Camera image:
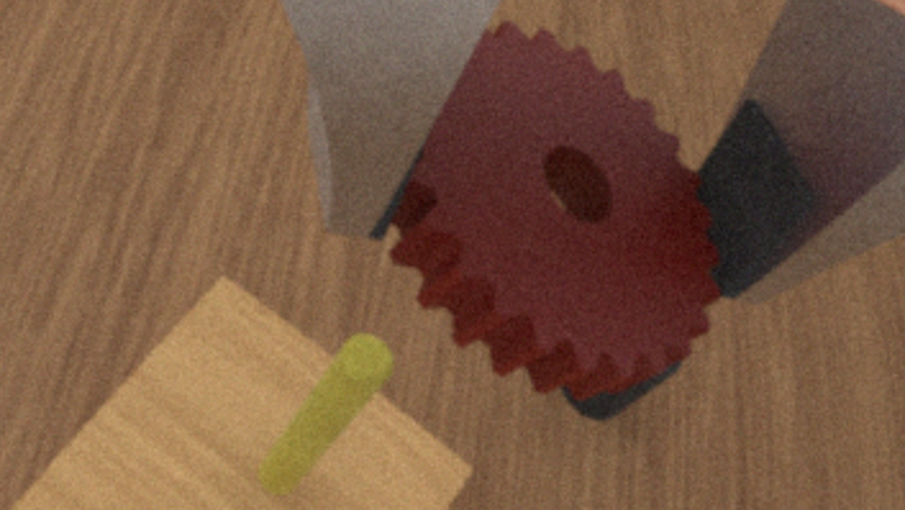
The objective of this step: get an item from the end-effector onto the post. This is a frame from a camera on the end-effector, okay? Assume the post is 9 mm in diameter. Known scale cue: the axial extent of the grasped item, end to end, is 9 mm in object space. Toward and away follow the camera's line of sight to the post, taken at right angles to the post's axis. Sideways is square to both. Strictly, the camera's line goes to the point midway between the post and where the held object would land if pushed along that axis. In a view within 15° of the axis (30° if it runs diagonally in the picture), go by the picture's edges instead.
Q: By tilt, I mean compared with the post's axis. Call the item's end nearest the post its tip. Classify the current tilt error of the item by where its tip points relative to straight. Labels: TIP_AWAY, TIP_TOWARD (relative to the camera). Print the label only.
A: TIP_AWAY
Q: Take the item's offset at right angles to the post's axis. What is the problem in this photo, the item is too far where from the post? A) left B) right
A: B
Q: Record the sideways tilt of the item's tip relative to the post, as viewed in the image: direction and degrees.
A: Left, 8.2°
